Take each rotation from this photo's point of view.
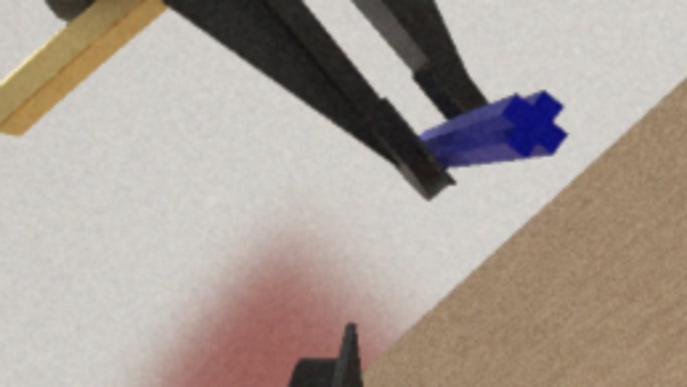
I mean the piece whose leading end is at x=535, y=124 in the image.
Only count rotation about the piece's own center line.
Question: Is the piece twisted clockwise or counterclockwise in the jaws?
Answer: Counterclockwise
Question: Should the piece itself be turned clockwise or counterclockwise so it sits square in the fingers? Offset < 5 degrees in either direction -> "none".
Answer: Clockwise
